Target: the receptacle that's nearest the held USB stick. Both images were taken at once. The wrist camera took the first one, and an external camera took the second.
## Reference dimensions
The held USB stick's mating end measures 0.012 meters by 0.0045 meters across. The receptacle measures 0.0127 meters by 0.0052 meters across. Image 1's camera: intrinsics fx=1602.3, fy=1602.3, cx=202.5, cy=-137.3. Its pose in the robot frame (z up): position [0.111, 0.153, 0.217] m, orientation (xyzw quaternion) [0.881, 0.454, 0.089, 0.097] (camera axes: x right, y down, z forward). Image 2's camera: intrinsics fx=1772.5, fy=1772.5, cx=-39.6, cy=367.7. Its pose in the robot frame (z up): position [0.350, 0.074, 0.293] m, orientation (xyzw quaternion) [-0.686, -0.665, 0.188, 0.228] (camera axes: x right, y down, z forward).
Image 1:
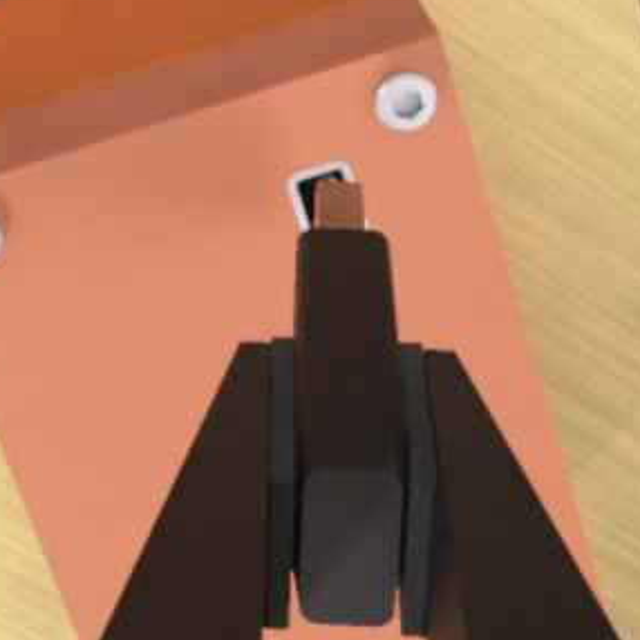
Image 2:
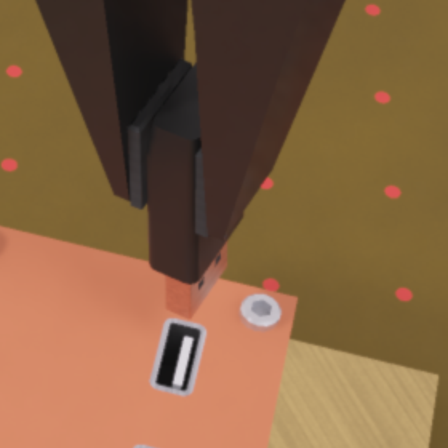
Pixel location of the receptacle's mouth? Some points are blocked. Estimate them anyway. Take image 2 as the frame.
x=178, y=356

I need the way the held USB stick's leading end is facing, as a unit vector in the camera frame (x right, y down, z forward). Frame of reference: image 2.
[0.10, 0.56, 0.82]

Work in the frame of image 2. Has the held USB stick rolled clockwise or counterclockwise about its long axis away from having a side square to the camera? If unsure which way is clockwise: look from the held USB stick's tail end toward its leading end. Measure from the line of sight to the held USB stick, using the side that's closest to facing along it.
clockwise

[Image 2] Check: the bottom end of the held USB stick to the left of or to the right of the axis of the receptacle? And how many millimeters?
0 mm

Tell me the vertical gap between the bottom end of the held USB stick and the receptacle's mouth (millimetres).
11 mm

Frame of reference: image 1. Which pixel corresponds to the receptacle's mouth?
x=334, y=225

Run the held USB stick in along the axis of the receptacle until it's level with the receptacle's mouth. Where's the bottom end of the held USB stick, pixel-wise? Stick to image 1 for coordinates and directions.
x=320, y=182

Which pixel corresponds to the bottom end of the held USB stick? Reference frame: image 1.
x=337, y=233

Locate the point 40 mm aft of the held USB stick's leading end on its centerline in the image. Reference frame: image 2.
x=198, y=114

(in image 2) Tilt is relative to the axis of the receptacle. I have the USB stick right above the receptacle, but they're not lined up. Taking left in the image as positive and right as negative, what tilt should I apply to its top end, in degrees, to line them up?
-8°

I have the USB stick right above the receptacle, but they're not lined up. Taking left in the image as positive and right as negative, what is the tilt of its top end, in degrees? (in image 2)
8°

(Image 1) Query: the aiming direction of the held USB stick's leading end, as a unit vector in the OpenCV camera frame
[0.06, -0.33, 0.94]

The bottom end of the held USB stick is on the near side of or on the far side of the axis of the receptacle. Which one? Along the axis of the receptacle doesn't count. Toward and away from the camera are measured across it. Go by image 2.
far side

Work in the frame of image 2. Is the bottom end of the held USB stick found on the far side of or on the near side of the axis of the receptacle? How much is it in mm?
far side, 5 mm

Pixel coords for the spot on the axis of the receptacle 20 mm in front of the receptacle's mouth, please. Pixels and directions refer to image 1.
x=365, y=324

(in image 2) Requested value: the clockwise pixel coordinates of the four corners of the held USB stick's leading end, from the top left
x=202, y=255, x=227, y=266, x=190, y=321, x=164, y=309

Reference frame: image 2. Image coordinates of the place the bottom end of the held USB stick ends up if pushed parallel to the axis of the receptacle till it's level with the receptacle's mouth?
x=185, y=330

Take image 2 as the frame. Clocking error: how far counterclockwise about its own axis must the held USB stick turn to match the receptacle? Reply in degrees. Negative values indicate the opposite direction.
18

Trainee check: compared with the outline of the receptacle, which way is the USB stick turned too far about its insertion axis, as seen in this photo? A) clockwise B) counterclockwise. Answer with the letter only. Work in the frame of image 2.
A

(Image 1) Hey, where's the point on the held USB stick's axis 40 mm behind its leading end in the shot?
x=348, y=520

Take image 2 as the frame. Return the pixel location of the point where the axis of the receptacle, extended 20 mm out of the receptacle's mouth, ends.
x=197, y=281

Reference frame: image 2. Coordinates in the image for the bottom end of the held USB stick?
x=196, y=288

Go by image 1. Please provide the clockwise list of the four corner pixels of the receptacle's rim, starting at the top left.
x=294, y=181, x=340, y=167, x=373, y=268, x=327, y=283

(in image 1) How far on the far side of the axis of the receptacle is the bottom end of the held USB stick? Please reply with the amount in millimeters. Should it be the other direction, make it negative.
-5
